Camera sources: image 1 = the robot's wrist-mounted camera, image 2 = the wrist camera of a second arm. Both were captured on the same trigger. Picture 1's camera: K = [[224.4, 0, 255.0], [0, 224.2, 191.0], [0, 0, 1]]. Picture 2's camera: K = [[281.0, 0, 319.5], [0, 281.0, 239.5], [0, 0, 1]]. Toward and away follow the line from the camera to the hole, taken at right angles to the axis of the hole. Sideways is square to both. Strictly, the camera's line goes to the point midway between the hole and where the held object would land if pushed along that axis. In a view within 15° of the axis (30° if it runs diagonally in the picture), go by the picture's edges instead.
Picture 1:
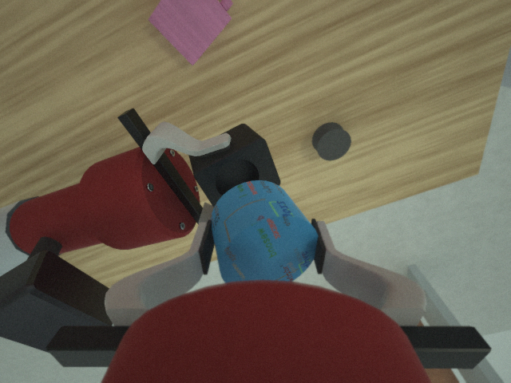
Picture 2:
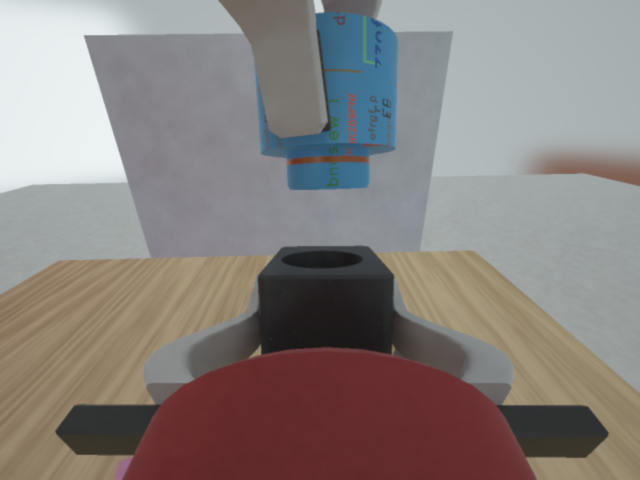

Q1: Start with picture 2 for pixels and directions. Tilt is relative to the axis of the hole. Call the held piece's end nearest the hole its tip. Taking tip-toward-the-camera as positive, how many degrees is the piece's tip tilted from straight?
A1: -3 degrees
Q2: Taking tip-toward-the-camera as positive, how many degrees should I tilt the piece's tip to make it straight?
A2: 3 degrees
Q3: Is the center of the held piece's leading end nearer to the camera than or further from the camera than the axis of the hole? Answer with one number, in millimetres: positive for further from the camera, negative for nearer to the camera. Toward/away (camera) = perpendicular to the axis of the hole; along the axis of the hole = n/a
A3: -2
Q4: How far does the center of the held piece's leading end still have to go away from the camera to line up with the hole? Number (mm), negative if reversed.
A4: 2
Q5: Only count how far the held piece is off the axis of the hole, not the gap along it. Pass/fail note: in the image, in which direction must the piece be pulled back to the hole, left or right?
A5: Left
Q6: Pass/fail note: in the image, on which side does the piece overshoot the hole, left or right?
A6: Right
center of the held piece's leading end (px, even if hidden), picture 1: (247, 205)
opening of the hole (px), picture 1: (237, 180)
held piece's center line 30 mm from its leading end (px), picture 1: (265, 245)
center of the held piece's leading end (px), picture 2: (328, 188)
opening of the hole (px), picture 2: (322, 258)
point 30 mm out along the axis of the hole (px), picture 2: (321, 163)
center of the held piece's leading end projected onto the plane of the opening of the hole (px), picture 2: (328, 259)
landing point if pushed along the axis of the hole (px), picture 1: (235, 185)
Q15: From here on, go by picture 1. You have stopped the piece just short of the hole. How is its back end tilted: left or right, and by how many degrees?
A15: Left, 3°
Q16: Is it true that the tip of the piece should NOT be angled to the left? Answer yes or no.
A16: no
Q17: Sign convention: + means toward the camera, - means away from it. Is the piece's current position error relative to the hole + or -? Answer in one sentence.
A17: The error is -.
